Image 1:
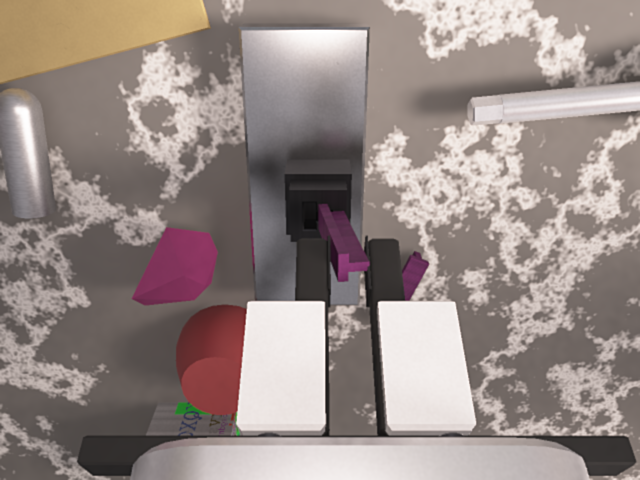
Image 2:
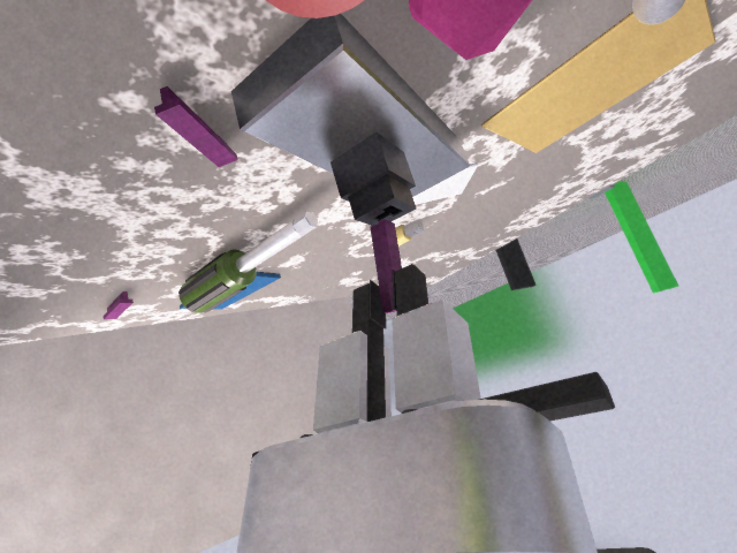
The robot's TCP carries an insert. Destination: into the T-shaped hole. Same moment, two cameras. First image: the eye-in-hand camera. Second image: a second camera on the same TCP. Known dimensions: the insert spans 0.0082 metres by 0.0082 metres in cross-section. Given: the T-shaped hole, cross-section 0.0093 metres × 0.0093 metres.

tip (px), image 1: (331, 215)
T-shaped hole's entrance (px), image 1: (318, 216)
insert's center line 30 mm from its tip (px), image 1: (350, 259)
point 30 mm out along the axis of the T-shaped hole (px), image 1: (317, 259)
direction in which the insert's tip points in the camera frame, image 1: [-0.15, -0.43, 0.89]
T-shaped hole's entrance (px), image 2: (386, 214)
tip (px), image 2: (380, 224)
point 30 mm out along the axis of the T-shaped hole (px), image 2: (409, 287)
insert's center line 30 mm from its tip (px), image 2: (392, 300)
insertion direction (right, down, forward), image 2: [-0.27, -0.93, 0.25]
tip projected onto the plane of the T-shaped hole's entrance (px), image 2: (379, 219)
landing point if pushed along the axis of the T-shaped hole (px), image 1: (331, 213)

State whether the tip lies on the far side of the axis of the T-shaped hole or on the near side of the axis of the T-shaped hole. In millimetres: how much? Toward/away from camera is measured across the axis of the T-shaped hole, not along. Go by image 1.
near side, 1 mm
